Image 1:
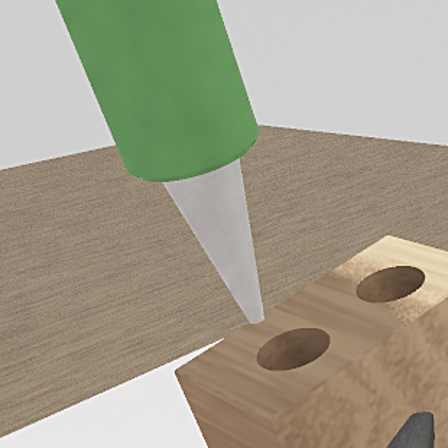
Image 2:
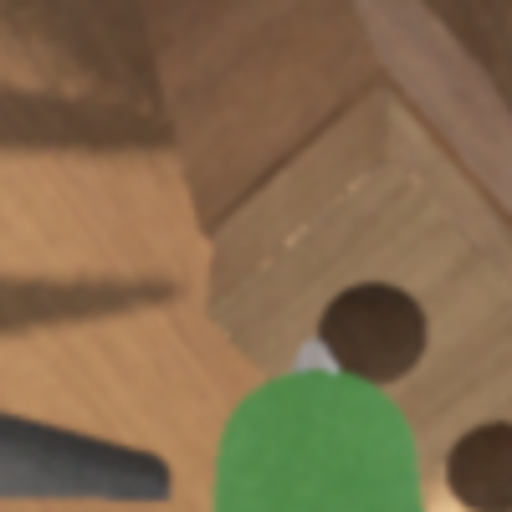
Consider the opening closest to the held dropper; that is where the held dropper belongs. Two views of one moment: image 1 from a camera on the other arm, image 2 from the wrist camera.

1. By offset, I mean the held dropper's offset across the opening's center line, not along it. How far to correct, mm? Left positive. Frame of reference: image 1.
-4 mm

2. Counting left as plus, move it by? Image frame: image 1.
-4 mm

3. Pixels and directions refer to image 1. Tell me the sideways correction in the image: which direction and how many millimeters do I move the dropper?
Right, 4 mm

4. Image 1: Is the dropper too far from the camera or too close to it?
Too close to the camera, by 6 mm.
